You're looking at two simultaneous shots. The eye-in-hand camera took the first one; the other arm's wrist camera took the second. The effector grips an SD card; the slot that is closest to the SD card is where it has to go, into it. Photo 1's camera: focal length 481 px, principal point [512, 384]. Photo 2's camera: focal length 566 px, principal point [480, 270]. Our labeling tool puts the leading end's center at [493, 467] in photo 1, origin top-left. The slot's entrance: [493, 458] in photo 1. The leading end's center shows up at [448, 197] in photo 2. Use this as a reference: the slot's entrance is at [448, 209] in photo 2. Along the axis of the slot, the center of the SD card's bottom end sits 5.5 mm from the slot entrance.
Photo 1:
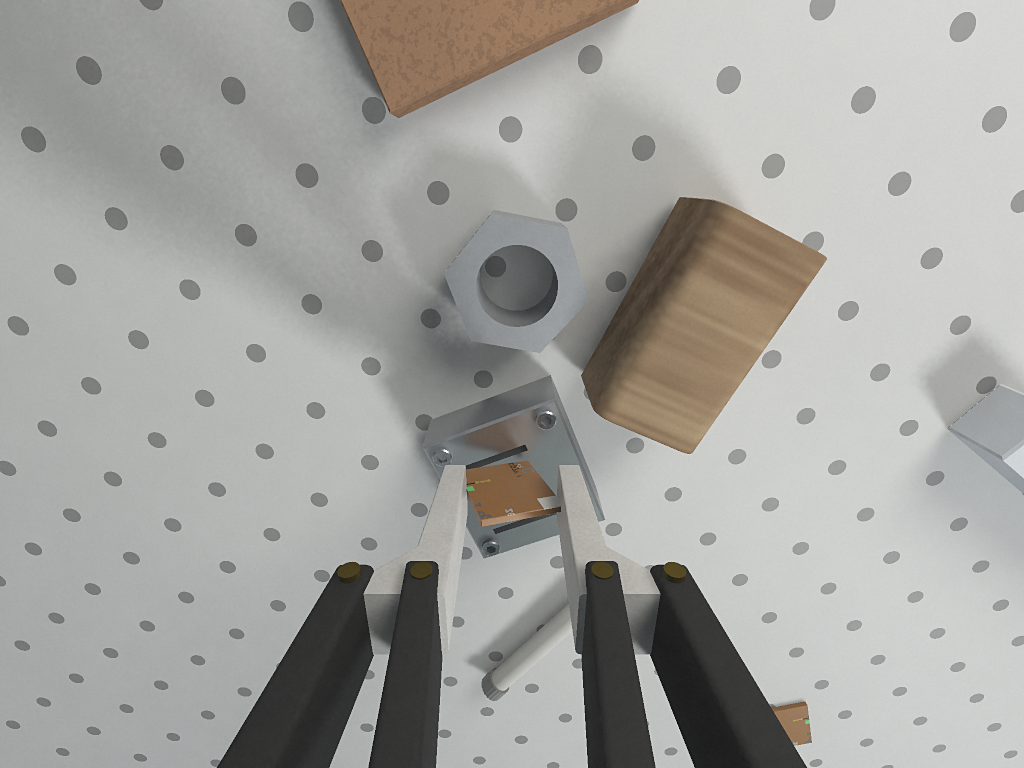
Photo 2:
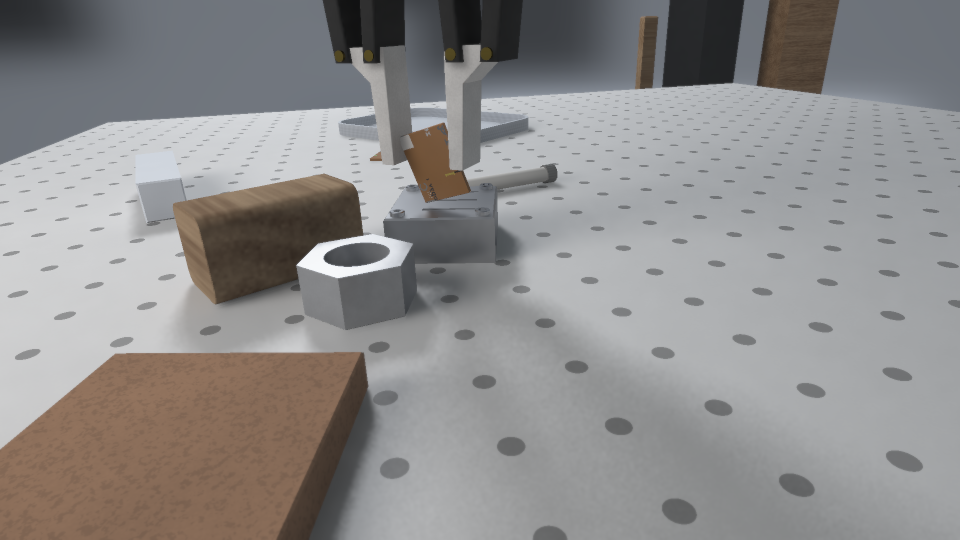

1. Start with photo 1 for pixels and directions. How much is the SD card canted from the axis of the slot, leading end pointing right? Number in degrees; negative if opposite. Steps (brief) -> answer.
Leading end at [493, 467]
30 mm back along its center line: [521, 512]
If it were straight, that would be at [489, 526]
The difference has a component of 30.7 px right
At about 3.59 px/mm, that's 30.7 / 3.59 = 8.6 mm
Its back end leans asin(8.6 / 30) = 17° that way, so its leading end points left
=> -17
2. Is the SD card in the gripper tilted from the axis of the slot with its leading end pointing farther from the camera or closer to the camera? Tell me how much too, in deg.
Farther, 9°
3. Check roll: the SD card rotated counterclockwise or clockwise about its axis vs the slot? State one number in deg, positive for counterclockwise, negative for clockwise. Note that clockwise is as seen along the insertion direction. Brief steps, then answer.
Across its leading end, its midline runs from [458, 473] to [527, 462]
Matched to the slot, that would run from [461, 485] to [524, 451]
So it's rolled about 22° clockwise
=> -22
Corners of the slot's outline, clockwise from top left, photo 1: [460, 467], [525, 444], [528, 450], [463, 473]
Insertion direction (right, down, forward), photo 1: [0.00, -0.39, 0.92]
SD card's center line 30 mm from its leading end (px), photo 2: [422, 134]
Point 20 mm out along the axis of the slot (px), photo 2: [446, 165]
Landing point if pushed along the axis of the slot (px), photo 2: [448, 208]
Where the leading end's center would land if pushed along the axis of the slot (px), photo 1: [494, 459]
